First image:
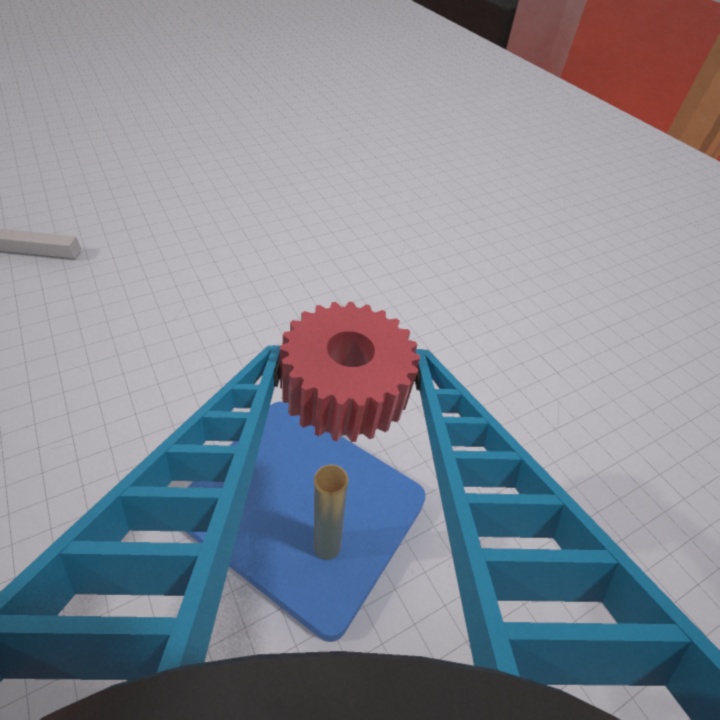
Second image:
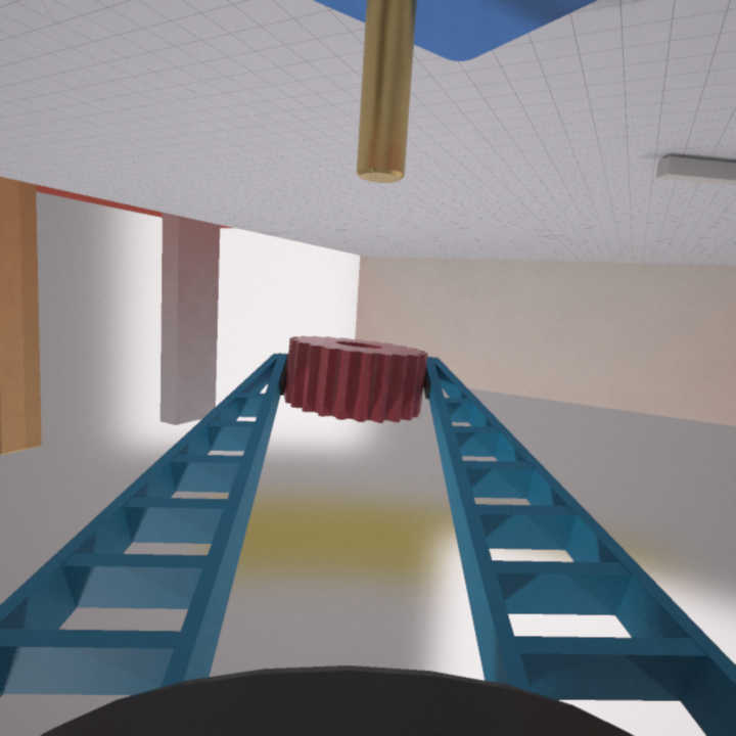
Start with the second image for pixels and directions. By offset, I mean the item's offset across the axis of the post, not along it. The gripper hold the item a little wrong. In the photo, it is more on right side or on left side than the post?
Left side
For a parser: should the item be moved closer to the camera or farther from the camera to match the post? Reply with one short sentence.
It should be moved closer to the camera.
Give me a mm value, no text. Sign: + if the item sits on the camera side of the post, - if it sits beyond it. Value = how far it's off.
-7
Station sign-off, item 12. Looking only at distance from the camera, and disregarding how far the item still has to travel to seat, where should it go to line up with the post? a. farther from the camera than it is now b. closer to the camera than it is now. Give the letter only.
b
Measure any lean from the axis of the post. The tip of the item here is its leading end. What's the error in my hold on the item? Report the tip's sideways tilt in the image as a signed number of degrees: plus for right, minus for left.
2.8°
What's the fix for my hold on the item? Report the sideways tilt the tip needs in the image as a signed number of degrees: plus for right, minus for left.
-2.8°
